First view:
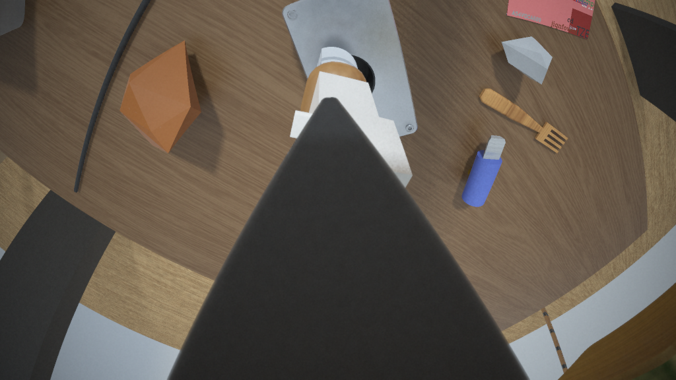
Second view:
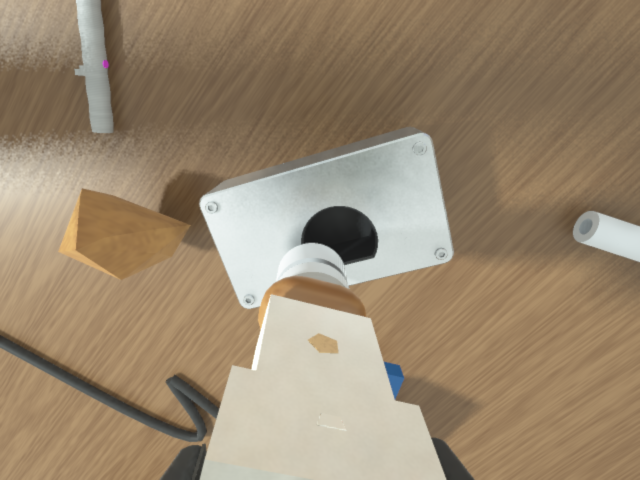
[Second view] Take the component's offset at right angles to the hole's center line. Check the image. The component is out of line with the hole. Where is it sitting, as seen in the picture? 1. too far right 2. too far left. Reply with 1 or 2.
2
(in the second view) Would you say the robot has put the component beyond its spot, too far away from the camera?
Yes
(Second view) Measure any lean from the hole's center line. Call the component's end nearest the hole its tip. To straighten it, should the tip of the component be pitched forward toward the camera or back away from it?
The tip should be pitched forward toward the camera.
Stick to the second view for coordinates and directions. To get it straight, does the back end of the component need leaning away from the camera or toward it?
Away from the camera
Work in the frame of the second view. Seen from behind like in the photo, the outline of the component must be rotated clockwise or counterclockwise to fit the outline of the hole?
counterclockwise
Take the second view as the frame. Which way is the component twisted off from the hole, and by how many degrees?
Clockwise, 33°
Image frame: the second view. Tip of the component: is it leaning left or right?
Left.
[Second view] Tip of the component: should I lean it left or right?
Right.
